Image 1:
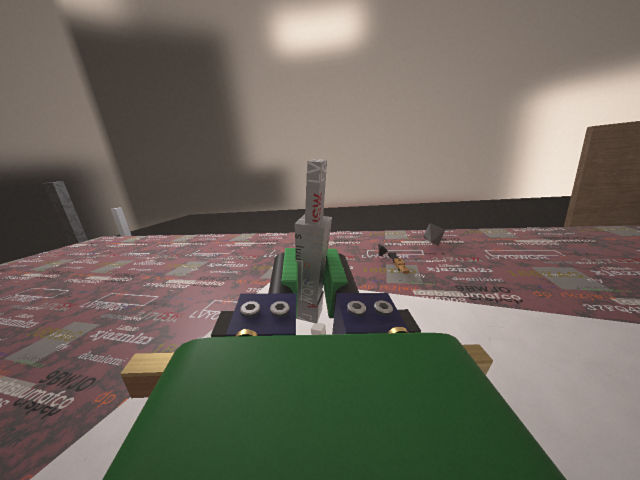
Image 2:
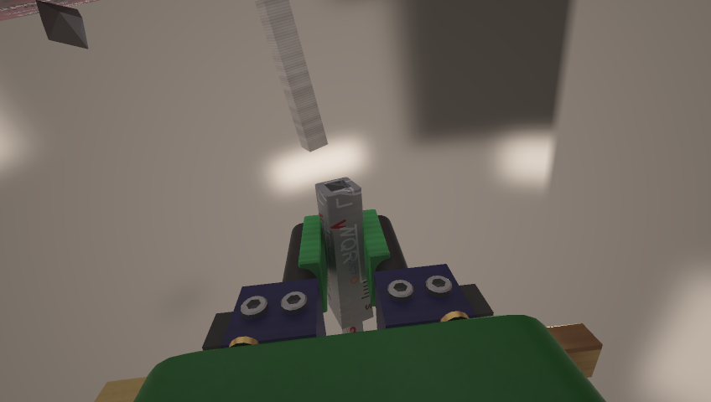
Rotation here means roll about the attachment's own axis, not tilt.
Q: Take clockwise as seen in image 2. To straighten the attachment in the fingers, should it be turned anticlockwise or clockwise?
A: Clockwise
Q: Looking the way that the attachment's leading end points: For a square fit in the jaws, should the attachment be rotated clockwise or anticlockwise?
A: Anticlockwise
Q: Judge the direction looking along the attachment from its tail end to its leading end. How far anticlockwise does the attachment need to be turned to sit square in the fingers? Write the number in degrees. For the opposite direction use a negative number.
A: 19
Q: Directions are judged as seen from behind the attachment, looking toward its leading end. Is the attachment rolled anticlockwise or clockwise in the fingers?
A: Clockwise
